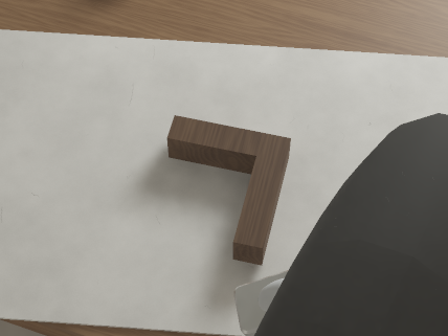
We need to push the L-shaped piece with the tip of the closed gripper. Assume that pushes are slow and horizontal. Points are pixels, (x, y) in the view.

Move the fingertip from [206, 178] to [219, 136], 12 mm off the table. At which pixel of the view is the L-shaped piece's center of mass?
[242, 175]

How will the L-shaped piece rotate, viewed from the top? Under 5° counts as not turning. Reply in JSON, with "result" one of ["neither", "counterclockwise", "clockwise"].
{"result": "clockwise"}
